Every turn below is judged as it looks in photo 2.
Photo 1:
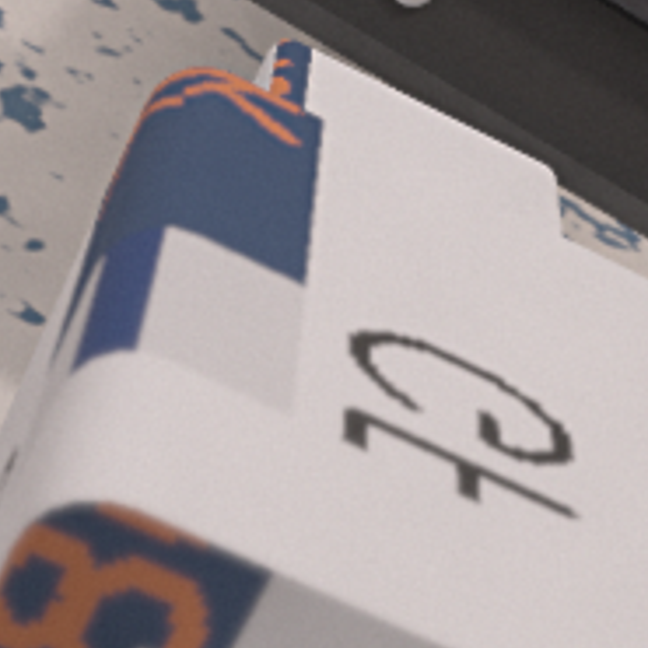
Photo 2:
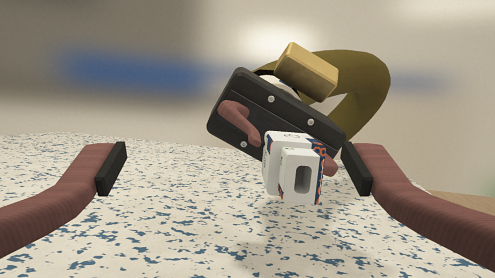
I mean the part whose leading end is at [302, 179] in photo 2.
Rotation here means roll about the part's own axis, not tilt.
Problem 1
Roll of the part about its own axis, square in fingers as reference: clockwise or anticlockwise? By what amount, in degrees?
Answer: anticlockwise, 25.3°
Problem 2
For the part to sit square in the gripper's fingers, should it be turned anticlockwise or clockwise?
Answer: clockwise
